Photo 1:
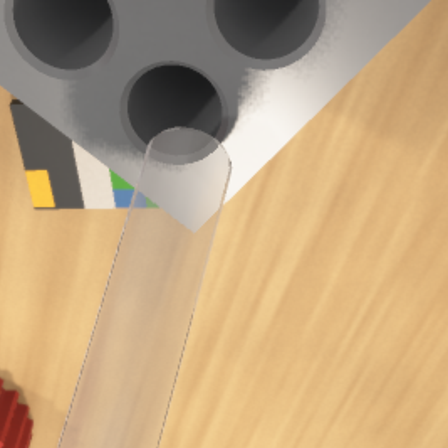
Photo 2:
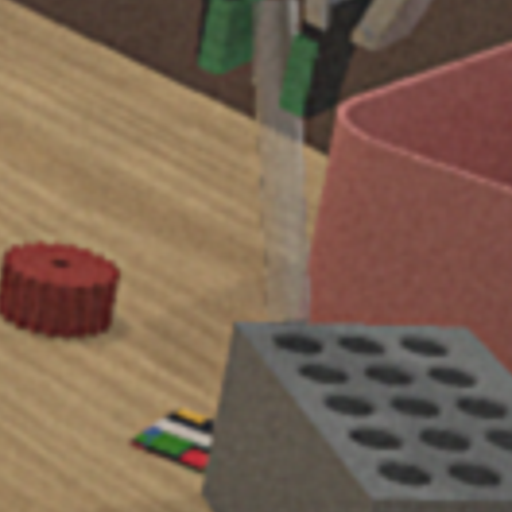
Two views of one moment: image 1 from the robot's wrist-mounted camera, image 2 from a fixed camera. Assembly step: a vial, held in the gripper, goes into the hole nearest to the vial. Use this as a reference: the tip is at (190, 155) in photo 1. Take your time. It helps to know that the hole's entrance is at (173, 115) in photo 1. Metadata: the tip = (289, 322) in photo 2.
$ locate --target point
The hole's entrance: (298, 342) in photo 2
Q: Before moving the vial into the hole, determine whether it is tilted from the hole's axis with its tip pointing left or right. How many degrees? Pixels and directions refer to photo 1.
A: 3.1° right

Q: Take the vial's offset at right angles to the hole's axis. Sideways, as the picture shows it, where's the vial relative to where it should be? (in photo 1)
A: Too far right

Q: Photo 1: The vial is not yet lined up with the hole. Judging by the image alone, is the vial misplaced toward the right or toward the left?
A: Toward the right

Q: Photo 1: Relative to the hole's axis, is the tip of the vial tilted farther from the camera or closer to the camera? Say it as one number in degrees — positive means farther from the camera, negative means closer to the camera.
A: -20.5

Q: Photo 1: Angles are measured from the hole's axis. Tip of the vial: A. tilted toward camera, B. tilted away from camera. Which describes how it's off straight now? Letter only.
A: A

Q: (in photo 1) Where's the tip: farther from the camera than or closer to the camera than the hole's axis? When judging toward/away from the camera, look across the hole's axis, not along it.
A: farther
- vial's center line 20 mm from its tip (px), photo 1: (156, 278)
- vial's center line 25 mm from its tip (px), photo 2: (284, 231)
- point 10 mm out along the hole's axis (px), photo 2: (305, 309)
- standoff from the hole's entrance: 5.9 mm
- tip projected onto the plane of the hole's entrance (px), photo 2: (285, 342)
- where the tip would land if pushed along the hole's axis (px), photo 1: (195, 132)
